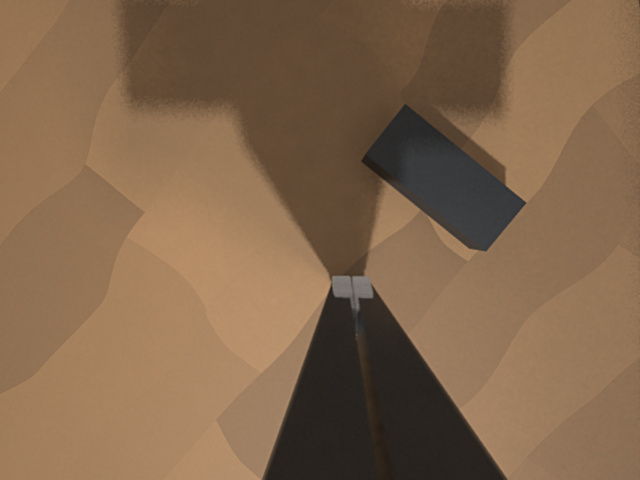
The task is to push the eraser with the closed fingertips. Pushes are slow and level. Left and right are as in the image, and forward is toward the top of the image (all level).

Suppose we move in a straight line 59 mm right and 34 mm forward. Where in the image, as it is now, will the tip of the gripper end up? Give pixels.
[524, 189]

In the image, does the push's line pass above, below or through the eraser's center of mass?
Below it

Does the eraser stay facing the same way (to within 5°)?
No.

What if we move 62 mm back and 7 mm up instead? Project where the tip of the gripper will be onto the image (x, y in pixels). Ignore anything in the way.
[351, 476]

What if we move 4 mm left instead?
[338, 287]

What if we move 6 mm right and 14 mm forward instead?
[366, 247]
